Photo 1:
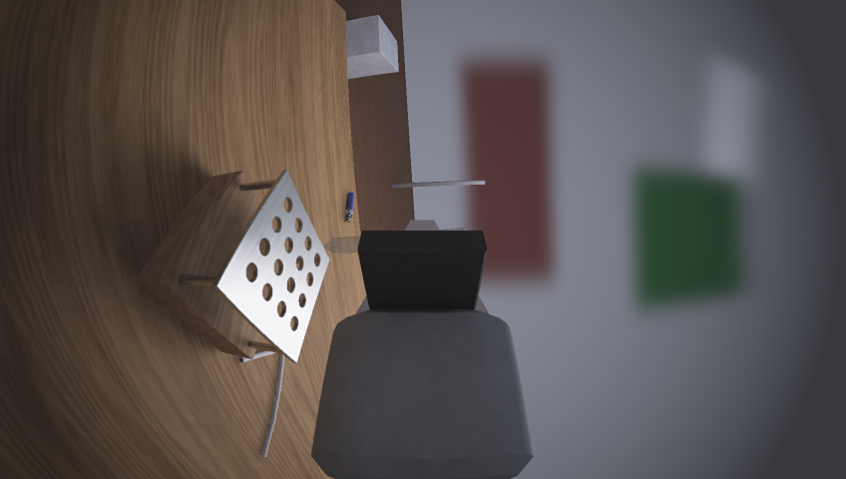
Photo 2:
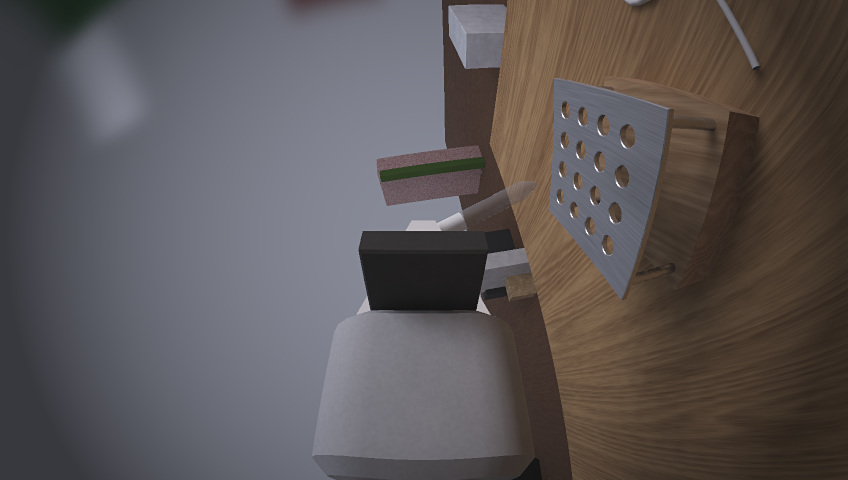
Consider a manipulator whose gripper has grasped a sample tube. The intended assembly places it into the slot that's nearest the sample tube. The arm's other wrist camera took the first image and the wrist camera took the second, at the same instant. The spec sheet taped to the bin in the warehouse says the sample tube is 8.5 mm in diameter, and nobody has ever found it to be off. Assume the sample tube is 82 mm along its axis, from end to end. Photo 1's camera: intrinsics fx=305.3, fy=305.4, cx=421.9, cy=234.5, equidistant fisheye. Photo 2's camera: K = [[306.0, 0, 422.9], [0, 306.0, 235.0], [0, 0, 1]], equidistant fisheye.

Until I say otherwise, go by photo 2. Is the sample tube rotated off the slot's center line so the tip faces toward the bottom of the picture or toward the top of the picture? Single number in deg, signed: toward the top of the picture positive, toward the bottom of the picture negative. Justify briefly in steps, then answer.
Tip at (535, 183)
50 mm back along its center line: (445, 229)
If it were straight, that would be at (434, 196)
The difference has a component of 34.0 px toward the bottom of the picture
At about 2.17 px/mm, that's 34.0 / 2.17 = 15.7 mm
Its rear end leans asin(15.7 / 50) = 18° that way, so its tip points toward the top of the picture
=> 18
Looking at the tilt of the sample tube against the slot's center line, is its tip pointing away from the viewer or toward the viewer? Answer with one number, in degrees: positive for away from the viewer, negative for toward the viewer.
3
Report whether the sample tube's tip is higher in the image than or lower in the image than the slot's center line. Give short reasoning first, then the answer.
Tip at (535, 183), slot at (577, 181)
Gap along the axis ≈ 24.4 mm
Pushed straight in, it lands at (577, 178)
Its miss has a component of 2.6 px toward the top of the picture
Scale that way ≈ 1.95 px/mm
Offset = 2.6 / 1.95 = 1.3 mm
=> higher
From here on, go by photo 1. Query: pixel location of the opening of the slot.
(289, 245)
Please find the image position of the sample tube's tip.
(325, 246)
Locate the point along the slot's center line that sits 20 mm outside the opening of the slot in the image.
(317, 244)
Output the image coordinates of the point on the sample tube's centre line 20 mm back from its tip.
(352, 244)
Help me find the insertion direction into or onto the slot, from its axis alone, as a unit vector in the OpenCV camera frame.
[-0.99, 0.02, 0.14]
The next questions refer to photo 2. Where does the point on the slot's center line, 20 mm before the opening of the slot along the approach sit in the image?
(543, 185)
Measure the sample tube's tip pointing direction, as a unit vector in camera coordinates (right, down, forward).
[0.89, -0.45, 0.03]
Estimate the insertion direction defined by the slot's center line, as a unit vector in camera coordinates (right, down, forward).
[0.99, -0.15, 0.01]
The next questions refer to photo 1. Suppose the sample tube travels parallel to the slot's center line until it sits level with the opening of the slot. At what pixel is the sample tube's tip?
(290, 246)
